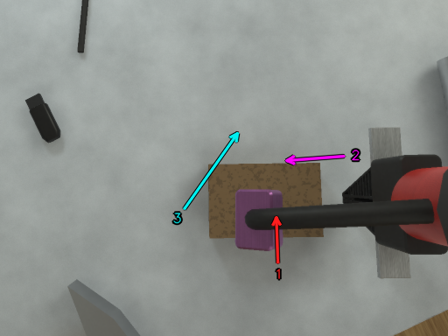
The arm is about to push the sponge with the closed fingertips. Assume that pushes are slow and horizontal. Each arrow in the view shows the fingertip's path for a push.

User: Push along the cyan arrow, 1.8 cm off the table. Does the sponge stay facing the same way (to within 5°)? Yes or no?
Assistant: No

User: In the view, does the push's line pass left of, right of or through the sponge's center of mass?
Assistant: Left of it

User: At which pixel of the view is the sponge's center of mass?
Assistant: (263, 199)

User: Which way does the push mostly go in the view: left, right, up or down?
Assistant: up
